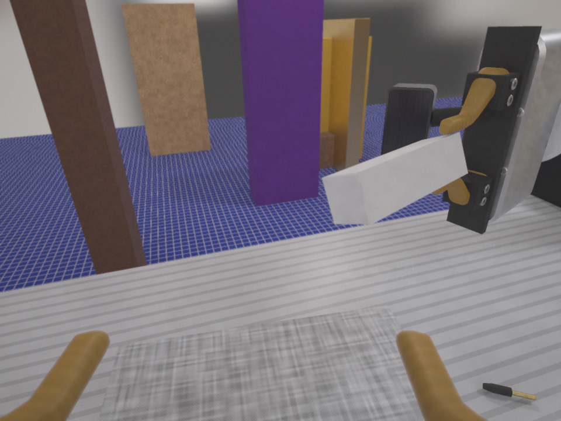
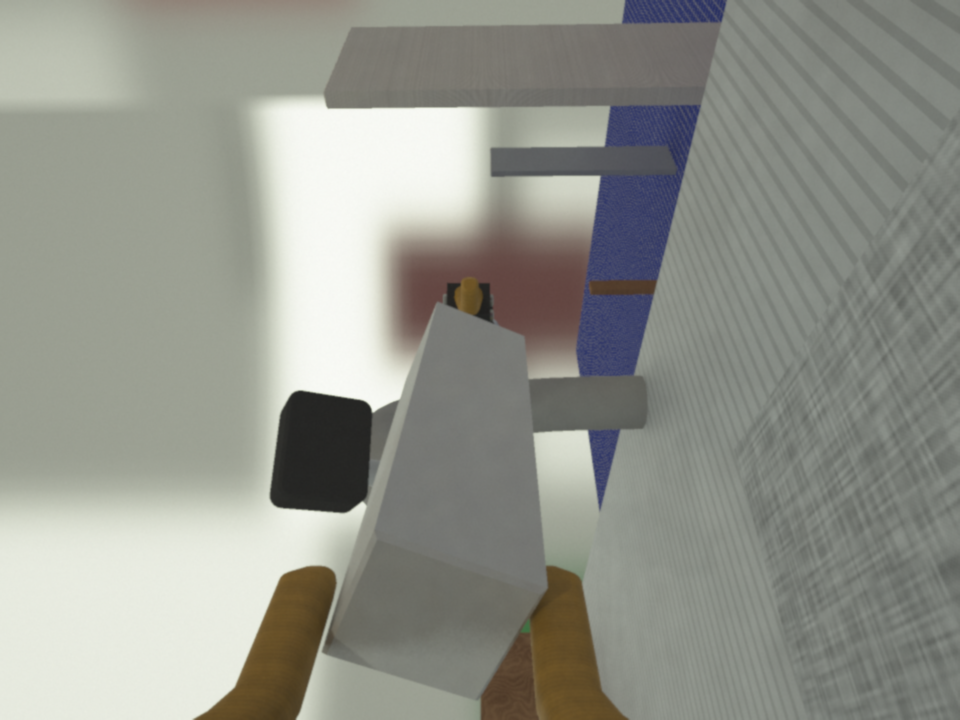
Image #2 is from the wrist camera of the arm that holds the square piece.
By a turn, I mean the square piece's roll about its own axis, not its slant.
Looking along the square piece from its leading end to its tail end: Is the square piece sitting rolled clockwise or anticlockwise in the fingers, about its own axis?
anticlockwise

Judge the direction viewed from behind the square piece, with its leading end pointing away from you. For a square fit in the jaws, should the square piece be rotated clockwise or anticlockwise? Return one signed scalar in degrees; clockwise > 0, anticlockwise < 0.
-23

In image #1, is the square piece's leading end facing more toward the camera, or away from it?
toward

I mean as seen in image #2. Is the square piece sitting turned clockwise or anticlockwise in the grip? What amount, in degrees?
clockwise, 23°

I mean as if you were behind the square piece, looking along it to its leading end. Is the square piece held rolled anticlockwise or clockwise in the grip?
clockwise
